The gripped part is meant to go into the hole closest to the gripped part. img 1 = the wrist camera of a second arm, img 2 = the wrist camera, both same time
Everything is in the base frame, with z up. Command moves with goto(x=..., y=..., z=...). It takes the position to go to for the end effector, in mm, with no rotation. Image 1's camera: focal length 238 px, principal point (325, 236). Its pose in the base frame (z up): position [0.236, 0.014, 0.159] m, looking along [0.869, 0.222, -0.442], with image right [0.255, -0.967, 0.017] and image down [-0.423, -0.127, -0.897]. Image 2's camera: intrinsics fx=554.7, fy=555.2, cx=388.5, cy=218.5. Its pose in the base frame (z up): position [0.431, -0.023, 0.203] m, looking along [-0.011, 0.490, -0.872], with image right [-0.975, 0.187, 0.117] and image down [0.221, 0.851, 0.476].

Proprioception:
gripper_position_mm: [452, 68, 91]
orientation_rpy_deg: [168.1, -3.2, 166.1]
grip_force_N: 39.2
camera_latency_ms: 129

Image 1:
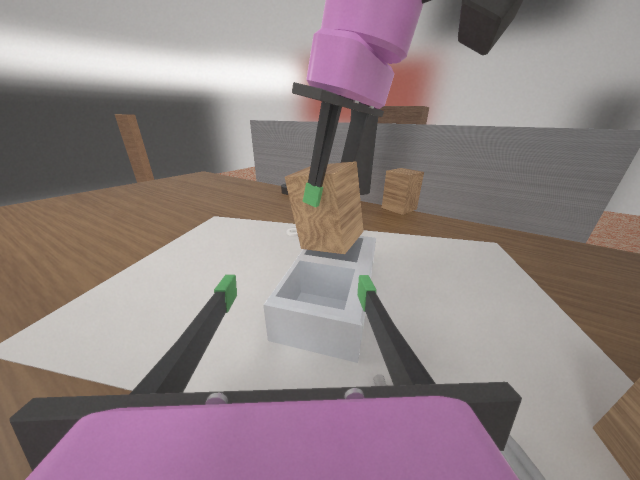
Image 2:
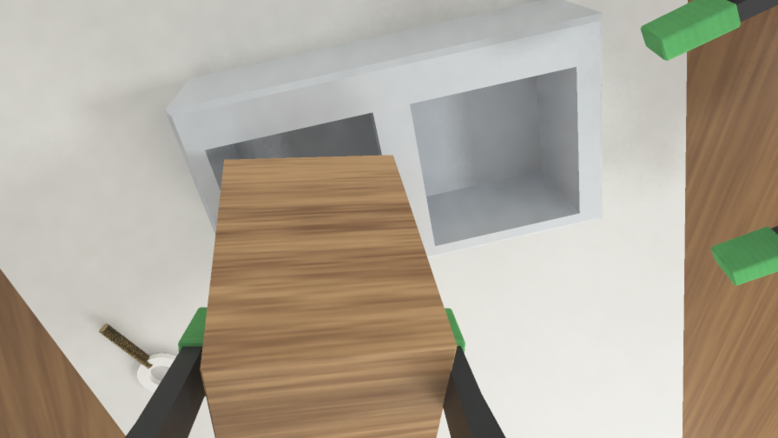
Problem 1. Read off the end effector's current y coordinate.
68
